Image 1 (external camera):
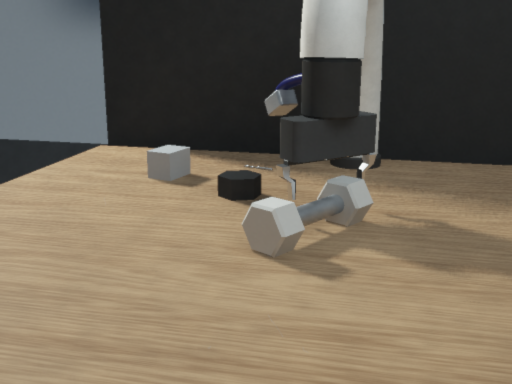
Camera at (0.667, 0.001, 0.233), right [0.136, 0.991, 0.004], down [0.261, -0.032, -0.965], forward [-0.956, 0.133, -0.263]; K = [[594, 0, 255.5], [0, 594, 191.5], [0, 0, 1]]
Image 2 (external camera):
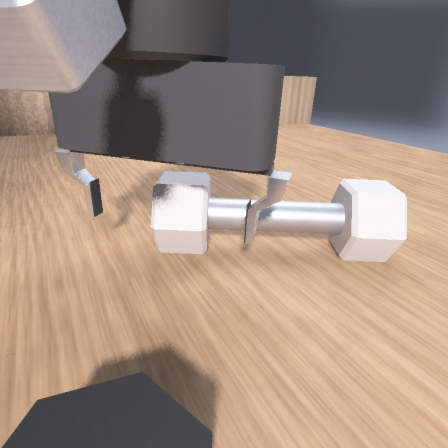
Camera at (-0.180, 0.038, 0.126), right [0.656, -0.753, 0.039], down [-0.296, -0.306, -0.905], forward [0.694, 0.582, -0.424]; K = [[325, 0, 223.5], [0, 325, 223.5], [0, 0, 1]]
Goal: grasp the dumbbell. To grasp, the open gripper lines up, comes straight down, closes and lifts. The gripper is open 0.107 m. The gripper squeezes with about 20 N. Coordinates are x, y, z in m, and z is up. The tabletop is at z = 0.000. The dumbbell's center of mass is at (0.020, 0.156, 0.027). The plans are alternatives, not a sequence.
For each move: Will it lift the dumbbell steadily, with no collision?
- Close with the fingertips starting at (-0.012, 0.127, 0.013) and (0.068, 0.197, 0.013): Yes.
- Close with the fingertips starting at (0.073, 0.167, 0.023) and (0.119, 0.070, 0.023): No.
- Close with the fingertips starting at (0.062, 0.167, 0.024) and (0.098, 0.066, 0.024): No.
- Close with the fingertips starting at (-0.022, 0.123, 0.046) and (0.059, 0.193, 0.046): No.
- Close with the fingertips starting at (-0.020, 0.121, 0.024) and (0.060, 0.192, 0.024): Yes.
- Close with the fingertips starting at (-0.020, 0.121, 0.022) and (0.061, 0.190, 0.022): Yes.
